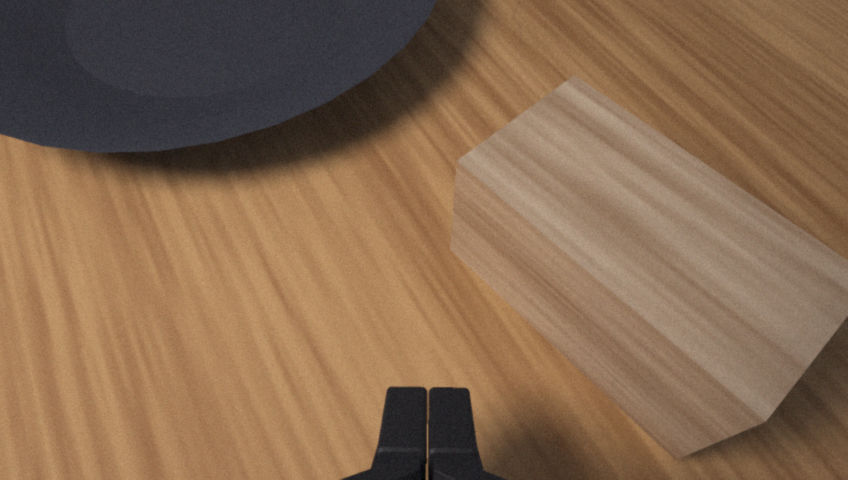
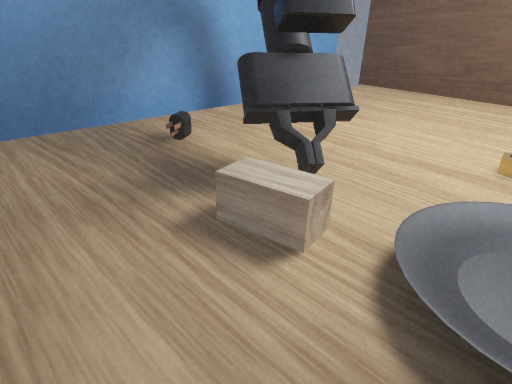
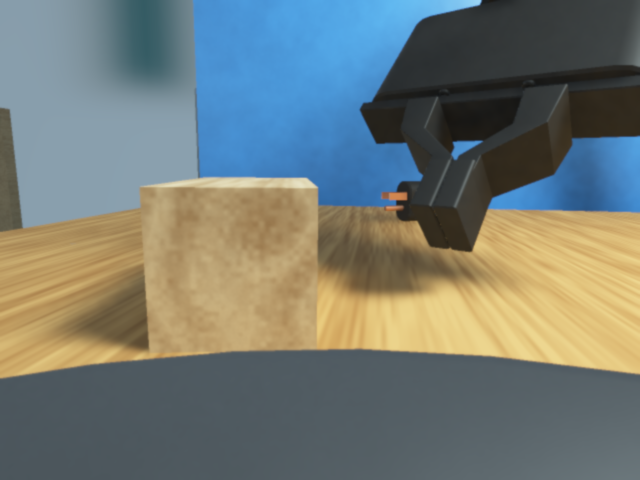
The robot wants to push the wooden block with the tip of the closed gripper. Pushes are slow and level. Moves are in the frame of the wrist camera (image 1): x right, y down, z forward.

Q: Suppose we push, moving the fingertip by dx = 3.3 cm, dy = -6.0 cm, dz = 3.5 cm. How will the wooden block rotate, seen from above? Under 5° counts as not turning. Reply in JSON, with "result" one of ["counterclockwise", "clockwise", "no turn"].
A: {"result": "clockwise"}

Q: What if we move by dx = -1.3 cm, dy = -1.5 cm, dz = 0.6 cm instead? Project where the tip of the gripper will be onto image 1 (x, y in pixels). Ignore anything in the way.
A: [371, 365]
